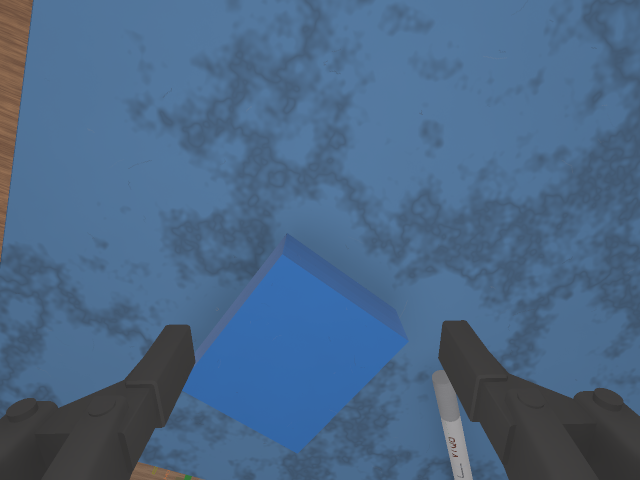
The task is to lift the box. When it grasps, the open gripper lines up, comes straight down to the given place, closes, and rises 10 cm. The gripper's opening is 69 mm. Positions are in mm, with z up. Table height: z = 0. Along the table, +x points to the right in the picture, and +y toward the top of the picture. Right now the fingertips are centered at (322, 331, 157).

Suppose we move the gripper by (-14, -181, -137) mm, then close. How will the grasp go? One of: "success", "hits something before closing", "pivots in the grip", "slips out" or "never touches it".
slips out
